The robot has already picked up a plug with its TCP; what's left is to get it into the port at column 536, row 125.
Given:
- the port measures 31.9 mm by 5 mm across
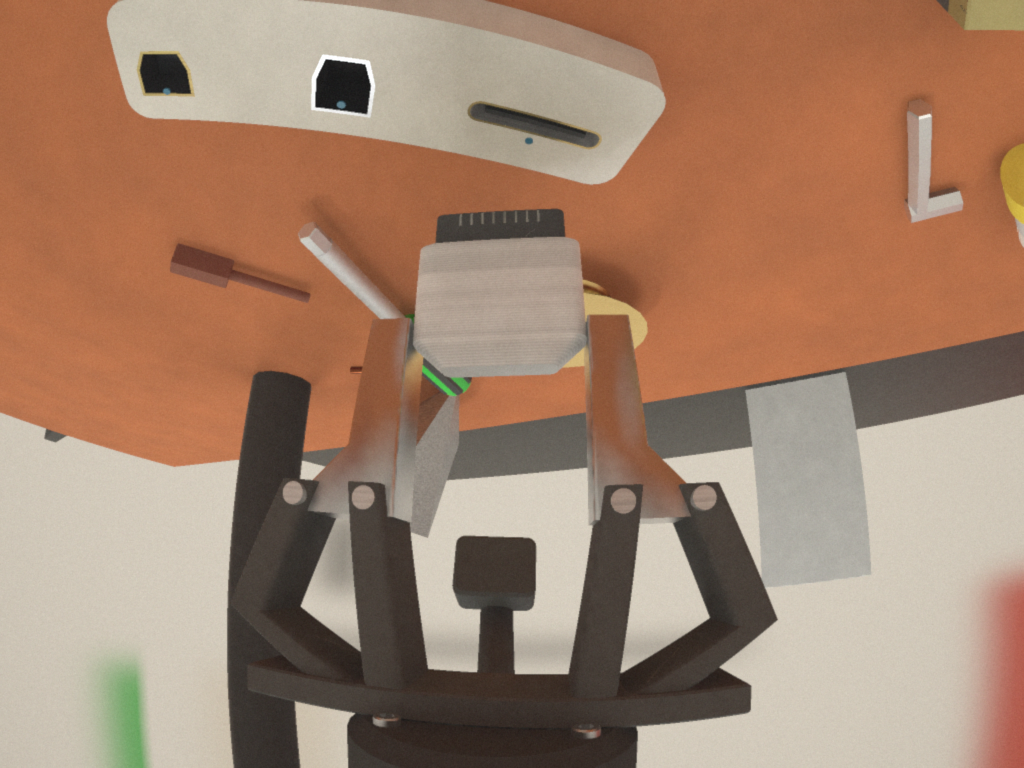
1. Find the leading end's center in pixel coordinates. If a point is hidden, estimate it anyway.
[500, 215]
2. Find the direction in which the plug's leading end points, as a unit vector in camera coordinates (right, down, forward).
[-0.01, -0.94, 0.33]
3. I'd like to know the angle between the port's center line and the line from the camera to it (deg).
40 degrees
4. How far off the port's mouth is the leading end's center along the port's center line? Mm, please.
14.1 mm
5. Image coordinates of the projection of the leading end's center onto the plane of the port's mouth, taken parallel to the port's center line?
[501, 175]
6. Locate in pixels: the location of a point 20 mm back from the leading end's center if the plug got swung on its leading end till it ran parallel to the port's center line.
[497, 284]
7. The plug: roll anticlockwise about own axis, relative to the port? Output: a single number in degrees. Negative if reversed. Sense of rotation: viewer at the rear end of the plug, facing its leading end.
+22
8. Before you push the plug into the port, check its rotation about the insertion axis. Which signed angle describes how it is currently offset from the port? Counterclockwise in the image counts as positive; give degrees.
+22°
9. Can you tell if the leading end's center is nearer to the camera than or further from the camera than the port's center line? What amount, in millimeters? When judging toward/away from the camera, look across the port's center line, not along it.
Further, 17.7 mm
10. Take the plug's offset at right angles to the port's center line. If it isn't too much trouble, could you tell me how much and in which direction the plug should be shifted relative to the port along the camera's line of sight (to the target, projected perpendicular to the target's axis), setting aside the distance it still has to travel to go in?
17.7 mm toward the camera
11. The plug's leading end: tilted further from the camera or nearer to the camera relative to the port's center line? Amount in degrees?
Nearer, 1 degree
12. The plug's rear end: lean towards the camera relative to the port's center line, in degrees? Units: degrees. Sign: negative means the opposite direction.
-1
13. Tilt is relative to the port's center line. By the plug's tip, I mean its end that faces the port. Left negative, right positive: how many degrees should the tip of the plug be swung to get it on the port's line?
2°
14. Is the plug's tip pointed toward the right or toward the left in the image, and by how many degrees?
Toward the left, 2°
